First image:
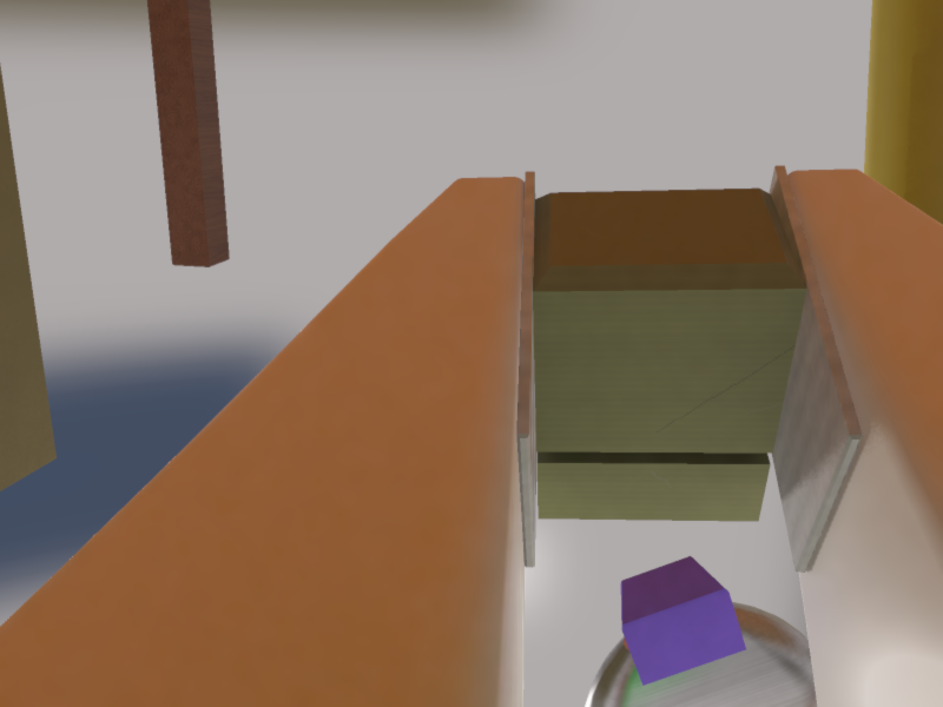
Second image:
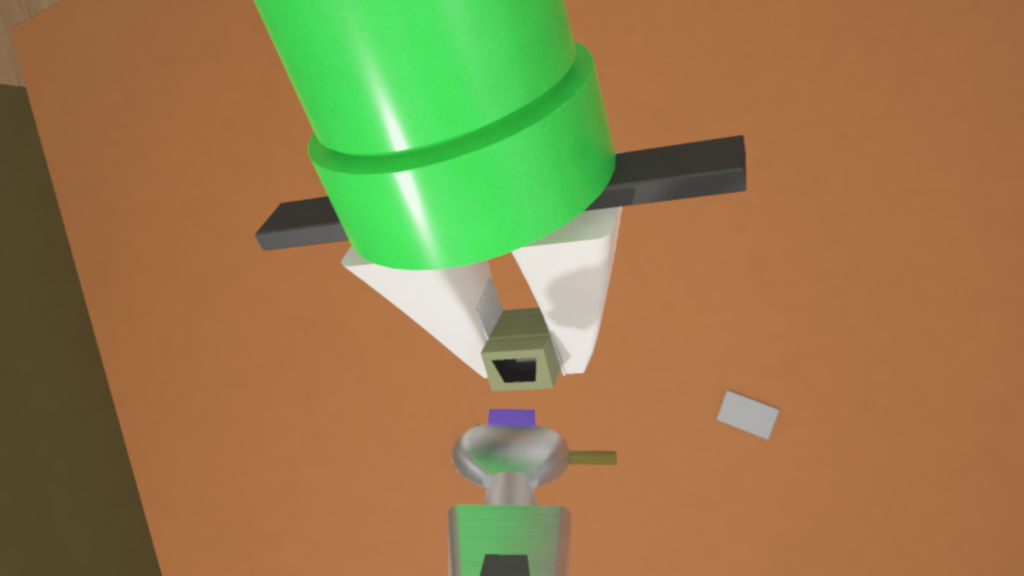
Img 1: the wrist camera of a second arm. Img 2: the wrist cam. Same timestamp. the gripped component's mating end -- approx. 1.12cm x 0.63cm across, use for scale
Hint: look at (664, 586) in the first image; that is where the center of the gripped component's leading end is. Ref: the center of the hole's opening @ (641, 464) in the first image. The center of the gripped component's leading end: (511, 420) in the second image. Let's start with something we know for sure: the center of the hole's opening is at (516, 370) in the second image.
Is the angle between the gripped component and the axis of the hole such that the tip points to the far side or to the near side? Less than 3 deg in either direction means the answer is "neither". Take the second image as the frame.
Far side
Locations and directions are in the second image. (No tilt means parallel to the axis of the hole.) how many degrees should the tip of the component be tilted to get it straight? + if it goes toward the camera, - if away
+18°
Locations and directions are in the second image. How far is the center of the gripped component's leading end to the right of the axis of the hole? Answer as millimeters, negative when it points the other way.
3.9
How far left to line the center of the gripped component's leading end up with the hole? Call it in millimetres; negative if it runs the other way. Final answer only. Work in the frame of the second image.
3.9
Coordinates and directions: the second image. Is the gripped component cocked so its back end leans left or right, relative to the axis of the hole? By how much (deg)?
9 deg right
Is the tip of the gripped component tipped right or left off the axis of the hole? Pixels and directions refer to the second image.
Left
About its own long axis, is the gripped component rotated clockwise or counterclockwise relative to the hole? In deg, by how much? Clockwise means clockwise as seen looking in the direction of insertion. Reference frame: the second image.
13 deg clockwise
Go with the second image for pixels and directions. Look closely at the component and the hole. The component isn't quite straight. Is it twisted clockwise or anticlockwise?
clockwise
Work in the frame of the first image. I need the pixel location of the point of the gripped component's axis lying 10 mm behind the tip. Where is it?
(687, 655)
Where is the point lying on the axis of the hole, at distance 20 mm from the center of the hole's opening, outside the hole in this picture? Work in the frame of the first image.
(630, 603)
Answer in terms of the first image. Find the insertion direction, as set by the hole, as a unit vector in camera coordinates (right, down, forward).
[-0.06, -0.78, -0.62]
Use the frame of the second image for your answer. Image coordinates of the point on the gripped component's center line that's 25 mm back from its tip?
(510, 470)
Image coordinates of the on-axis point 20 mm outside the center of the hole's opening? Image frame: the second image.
(496, 416)
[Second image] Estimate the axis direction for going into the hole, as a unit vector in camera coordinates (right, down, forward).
[0.26, -0.48, 0.84]
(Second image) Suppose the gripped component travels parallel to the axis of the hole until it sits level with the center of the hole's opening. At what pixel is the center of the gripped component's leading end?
(530, 375)
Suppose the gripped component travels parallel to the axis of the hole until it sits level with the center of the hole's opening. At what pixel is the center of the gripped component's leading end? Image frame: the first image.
(680, 451)
